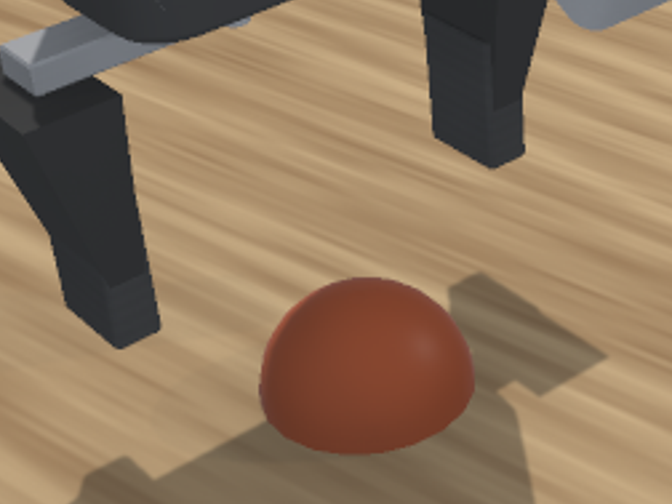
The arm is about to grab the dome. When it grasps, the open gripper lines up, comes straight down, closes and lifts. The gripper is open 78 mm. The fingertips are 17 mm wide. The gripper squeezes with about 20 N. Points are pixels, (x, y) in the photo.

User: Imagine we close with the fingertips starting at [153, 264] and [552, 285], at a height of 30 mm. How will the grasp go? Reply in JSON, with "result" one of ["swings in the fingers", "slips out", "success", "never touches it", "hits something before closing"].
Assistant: {"result": "never touches it"}
